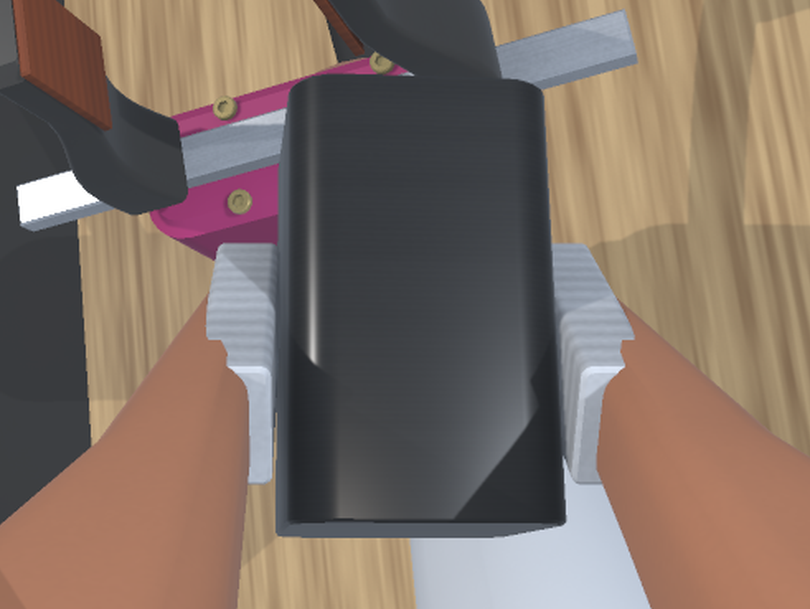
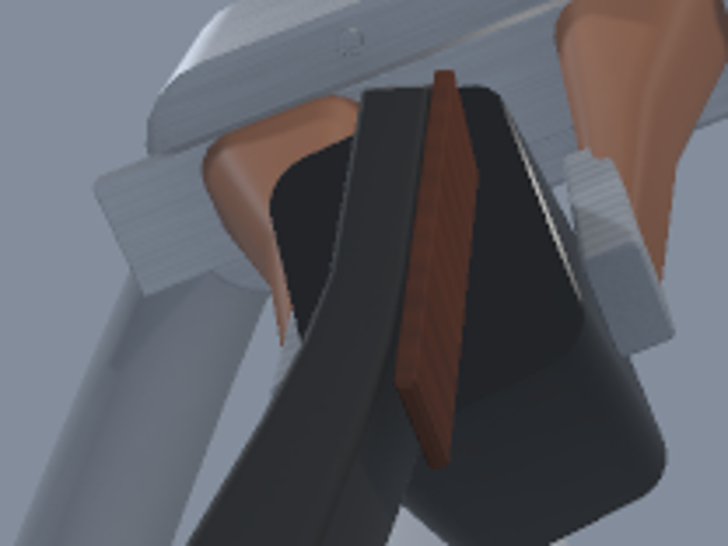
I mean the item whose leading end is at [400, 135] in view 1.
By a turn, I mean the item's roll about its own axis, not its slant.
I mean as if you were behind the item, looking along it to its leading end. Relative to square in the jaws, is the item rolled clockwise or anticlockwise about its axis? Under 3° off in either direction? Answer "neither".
Clockwise
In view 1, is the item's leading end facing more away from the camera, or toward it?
Away
